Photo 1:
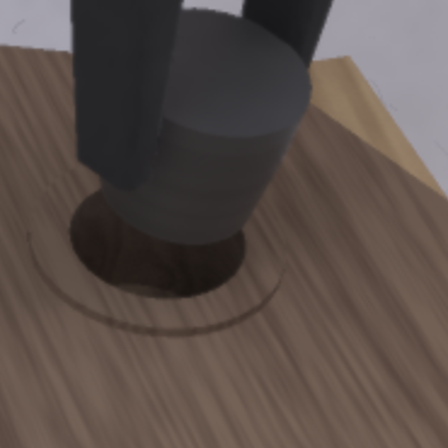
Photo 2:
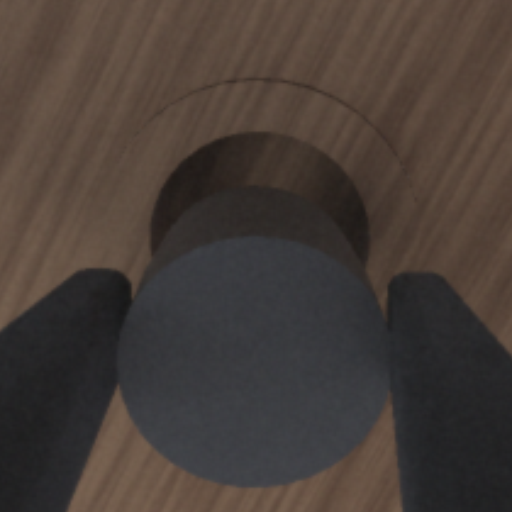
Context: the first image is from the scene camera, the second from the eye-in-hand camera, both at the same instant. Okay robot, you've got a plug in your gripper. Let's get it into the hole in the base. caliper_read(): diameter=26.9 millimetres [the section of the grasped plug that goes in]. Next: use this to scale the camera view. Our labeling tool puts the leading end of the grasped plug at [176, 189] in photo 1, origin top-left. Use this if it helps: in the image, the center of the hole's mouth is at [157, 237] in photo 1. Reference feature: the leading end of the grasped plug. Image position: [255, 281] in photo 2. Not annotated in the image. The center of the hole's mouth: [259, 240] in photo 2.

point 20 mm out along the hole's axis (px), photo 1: [173, 140]
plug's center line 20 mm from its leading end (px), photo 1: [207, 90]
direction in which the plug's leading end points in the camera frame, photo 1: [-0.10, 0.70, 0.71]
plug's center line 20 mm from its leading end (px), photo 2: [255, 350]
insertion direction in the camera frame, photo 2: [0.00, -0.28, 0.96]
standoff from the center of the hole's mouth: 11.4 mm
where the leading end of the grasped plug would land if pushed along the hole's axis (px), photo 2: [260, 254]
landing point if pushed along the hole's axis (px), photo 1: [166, 243]
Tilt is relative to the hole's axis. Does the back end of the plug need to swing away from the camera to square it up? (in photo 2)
No
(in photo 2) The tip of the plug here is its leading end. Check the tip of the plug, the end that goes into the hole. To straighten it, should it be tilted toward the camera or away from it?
Away from it
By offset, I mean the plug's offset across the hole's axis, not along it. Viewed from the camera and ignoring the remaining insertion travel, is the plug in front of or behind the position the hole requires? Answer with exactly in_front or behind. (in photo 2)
behind
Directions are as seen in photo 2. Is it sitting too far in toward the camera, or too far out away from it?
Too far out away from it
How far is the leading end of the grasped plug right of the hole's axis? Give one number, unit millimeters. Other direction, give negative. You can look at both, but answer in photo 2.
0.4
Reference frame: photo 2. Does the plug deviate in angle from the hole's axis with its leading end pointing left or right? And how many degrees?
left, 3.9 deg
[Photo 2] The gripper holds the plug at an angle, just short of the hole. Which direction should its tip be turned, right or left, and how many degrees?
Right, 3.9 degrees
